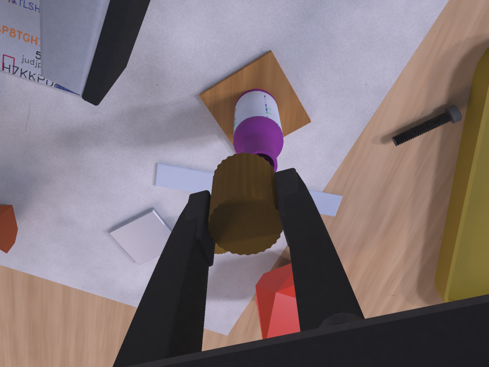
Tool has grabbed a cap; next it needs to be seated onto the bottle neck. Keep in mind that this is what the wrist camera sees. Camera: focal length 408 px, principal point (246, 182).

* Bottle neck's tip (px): (260, 166)
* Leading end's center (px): (244, 180)
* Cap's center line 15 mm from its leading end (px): (245, 210)
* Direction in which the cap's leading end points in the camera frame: [-0.01, -0.53, 0.85]
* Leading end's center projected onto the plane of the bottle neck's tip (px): (244, 129)

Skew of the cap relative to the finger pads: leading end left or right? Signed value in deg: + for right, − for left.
0

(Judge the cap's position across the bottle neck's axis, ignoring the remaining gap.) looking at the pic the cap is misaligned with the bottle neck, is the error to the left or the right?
to the left

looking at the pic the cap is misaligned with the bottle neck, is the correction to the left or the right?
to the right

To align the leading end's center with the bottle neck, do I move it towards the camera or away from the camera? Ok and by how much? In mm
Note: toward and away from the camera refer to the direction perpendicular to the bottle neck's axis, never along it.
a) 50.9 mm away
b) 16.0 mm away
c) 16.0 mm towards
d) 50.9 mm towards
b

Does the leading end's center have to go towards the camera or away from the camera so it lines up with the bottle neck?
Away
